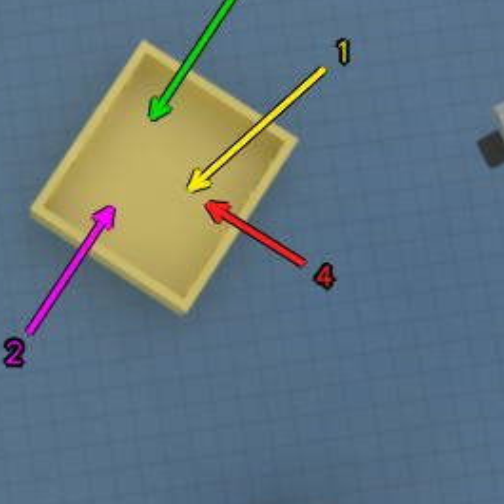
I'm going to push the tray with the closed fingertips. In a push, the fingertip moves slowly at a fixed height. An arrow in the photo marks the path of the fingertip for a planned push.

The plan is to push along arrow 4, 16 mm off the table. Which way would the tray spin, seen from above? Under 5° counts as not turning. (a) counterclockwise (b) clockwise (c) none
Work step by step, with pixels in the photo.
The push goes from (302, 262) to (209, 205).
In the photo, it goes mostly left.
The center of mass is at (161, 180).
The push's line passes through the center of mass.
Pushing left, through the center of mass, slides it with almost no turn.
Answer: c
